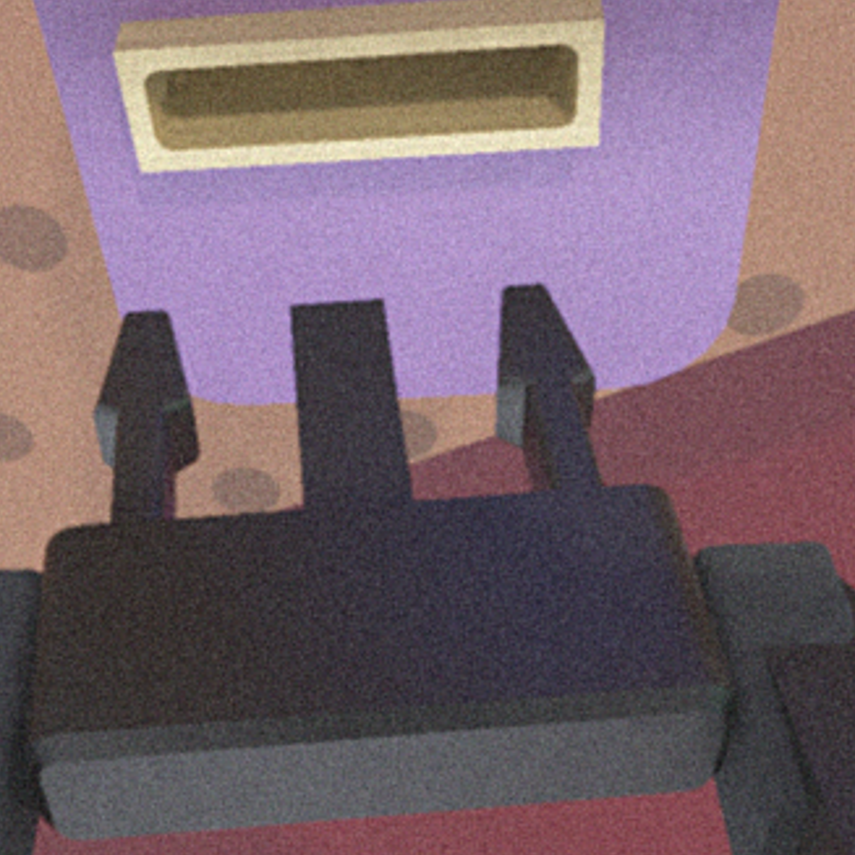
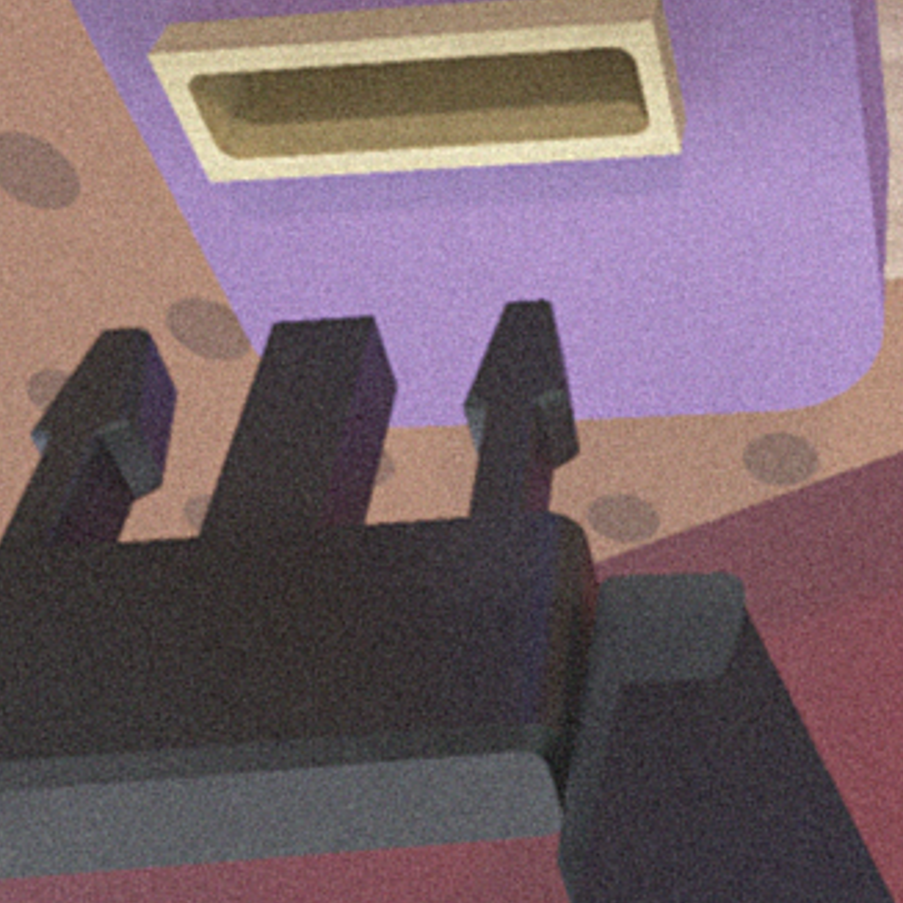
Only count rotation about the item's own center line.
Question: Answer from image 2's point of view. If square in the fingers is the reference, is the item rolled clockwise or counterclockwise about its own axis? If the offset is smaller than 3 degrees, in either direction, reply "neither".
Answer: neither
